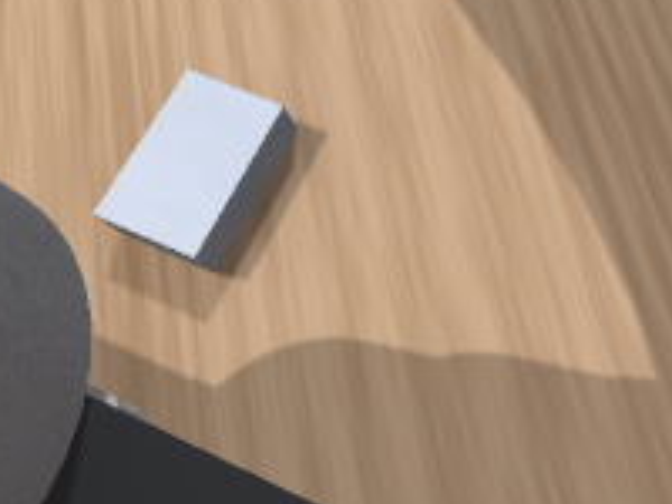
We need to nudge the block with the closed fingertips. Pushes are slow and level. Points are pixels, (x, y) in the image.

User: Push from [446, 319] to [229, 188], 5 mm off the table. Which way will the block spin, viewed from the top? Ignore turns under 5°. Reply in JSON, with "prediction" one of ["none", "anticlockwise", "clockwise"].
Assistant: {"prediction": "none"}
